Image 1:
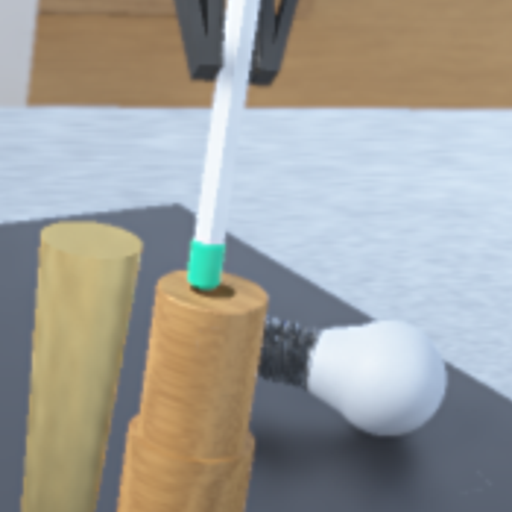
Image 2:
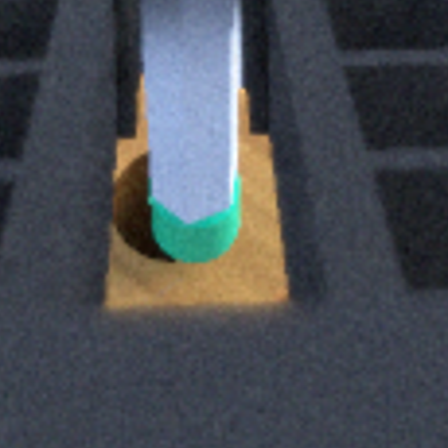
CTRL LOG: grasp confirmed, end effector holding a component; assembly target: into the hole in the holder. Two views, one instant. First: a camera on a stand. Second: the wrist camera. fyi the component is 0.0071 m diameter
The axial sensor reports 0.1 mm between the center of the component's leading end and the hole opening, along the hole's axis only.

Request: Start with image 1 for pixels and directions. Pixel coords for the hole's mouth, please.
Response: [213, 290]

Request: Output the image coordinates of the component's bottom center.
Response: [202, 285]

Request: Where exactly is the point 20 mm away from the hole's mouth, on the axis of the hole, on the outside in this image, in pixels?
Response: [226, 201]

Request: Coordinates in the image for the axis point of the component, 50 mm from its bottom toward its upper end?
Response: [235, 59]

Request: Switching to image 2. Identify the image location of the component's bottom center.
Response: [195, 225]

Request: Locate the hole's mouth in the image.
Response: [171, 203]

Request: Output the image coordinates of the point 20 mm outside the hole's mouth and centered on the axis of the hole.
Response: [167, 115]

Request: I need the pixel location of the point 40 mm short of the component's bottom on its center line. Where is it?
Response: [191, 35]

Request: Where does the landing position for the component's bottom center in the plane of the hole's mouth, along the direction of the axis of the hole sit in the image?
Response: [195, 226]

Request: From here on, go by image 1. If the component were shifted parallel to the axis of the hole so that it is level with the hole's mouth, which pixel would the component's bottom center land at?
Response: [202, 285]

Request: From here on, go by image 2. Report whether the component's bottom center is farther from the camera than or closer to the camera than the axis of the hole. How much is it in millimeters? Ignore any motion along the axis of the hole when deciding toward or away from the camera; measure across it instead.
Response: Closer, 2 mm

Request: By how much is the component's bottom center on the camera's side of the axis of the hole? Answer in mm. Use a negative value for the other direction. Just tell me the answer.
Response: 2

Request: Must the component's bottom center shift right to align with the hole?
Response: No

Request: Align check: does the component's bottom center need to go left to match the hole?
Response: Yes
